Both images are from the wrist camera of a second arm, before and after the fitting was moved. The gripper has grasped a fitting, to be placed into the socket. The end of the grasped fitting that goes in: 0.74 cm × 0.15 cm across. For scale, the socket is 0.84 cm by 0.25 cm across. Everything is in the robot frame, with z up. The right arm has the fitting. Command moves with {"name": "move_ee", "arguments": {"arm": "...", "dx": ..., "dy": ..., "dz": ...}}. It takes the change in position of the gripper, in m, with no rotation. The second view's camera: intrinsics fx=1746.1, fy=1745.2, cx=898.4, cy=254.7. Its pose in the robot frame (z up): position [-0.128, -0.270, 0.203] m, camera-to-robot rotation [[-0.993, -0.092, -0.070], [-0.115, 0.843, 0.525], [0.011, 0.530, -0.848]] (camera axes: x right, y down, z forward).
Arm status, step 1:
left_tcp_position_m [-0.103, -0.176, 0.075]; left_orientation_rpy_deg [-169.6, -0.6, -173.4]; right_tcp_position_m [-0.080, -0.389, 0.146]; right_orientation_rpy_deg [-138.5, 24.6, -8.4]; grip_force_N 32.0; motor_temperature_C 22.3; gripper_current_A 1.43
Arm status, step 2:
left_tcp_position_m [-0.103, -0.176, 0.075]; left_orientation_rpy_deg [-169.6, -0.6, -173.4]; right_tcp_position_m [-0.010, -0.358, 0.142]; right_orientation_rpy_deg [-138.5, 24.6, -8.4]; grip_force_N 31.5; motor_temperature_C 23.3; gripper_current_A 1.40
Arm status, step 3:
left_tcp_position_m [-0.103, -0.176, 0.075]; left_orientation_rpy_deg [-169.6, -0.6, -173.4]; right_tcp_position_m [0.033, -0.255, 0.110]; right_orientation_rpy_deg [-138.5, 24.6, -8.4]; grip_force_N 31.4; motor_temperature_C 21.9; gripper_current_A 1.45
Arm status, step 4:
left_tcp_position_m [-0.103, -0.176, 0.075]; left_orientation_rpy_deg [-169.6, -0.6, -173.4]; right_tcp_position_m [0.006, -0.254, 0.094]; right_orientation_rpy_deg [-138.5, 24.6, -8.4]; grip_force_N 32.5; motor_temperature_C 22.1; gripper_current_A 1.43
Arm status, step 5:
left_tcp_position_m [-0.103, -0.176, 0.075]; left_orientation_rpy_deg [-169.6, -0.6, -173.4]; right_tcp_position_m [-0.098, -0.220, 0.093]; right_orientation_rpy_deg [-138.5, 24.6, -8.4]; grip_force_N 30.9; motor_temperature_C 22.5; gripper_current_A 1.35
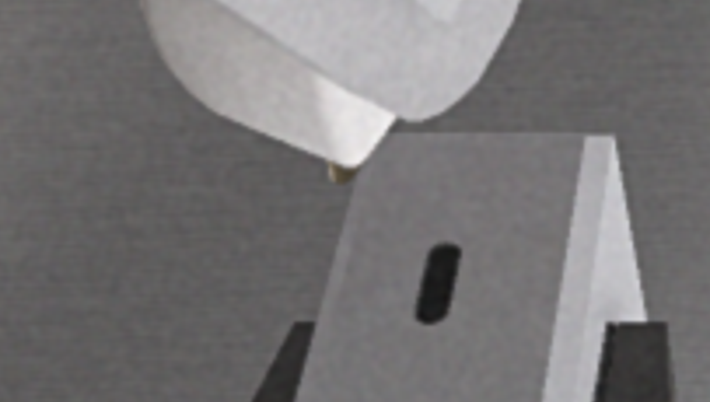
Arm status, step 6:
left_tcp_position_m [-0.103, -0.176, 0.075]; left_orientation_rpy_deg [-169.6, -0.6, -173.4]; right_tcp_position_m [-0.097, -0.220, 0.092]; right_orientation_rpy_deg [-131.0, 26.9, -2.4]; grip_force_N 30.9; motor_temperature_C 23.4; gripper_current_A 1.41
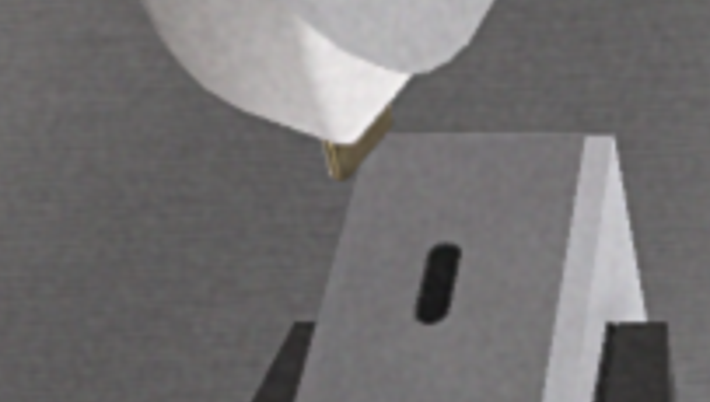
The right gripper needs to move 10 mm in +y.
{"name": "move_ee", "arguments": {"arm": "right", "dx": 0.000, "dy": 0.010, "dz": 0.000}}
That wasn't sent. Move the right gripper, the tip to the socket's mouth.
{"name": "move_ee", "arguments": {"arm": "right", "dx": -0.004, "dy": 0.015, "dz": -0.006}}
